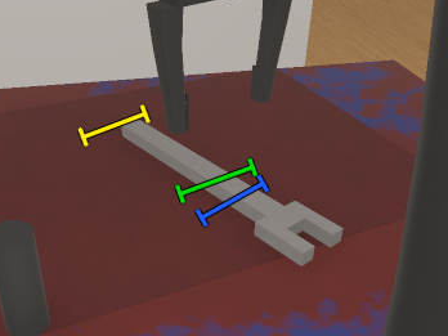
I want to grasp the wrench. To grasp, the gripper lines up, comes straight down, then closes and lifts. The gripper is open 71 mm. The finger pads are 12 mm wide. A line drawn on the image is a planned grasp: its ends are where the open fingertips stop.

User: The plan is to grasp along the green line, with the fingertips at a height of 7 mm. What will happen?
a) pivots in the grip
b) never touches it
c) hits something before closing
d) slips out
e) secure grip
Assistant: e
